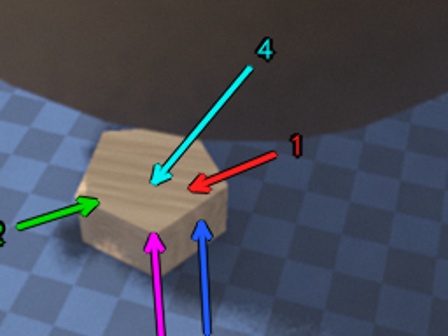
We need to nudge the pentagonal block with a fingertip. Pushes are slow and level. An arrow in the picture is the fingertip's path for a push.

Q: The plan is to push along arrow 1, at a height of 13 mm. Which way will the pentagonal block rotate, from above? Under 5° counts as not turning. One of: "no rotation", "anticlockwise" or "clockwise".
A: clockwise
